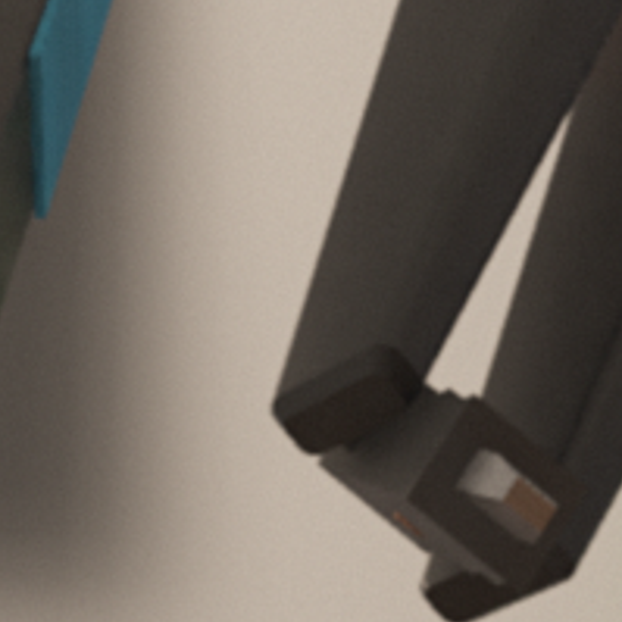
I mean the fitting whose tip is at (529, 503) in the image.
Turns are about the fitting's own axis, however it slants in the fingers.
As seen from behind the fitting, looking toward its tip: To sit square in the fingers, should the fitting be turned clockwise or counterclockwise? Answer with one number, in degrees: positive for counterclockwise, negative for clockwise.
10.1
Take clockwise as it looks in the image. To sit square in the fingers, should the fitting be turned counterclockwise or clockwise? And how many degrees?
clockwise, 10.1°
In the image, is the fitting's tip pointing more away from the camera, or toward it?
toward
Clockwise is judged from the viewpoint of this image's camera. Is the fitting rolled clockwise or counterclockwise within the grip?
counterclockwise
